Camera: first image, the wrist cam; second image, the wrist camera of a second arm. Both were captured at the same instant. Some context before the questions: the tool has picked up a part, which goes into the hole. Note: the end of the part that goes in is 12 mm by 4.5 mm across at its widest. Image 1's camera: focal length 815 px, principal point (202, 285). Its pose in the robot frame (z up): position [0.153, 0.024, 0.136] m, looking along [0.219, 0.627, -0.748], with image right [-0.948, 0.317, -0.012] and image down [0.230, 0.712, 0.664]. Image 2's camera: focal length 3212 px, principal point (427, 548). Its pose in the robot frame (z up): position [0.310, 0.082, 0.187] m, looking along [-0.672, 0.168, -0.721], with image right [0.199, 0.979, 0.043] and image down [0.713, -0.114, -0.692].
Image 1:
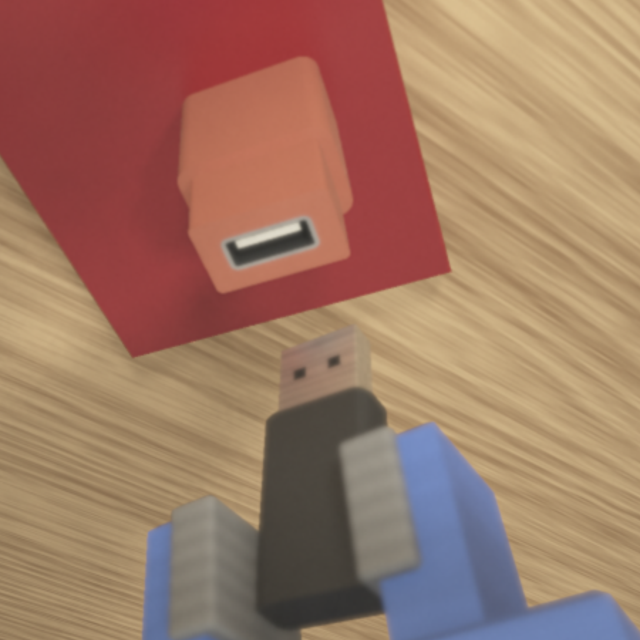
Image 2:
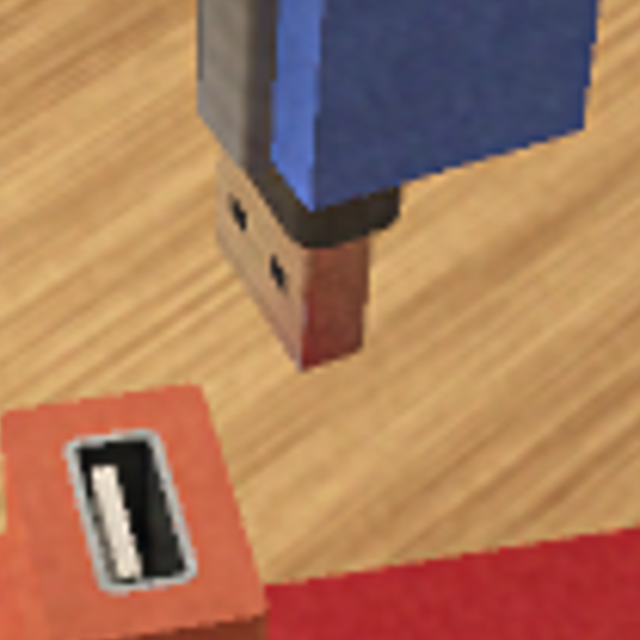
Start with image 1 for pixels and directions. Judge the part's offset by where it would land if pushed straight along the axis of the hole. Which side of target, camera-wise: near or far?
Far.
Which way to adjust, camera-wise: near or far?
Near.
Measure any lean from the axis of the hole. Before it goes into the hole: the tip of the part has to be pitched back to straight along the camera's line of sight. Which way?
Away from the lens
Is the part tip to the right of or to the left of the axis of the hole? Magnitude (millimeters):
right, 6 mm
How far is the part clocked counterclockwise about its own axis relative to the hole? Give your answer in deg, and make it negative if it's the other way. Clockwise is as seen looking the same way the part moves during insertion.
+14
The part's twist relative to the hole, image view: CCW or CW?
CCW
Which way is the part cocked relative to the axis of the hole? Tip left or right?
right
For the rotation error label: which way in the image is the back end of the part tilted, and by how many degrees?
Left, 6°
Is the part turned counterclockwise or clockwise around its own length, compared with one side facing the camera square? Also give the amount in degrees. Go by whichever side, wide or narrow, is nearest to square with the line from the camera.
counterclockwise, 30 degrees
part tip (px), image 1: (325, 346)
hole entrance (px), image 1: (270, 243)
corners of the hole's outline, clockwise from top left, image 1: (224, 243), (305, 218), (315, 243), (235, 267)
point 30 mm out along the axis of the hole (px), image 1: (282, 401)
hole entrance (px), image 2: (130, 509)
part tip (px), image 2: (287, 296)
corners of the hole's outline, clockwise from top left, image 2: (73, 447), (149, 436), (188, 574), (110, 587)
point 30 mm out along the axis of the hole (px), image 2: (117, 130)
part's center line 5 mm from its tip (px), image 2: (291, 240)
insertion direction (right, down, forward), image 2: [-0.04, 0.69, 0.72]
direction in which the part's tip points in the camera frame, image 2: [-0.08, 0.61, 0.79]
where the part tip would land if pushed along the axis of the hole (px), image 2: (285, 441)
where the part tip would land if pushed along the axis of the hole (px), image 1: (316, 288)
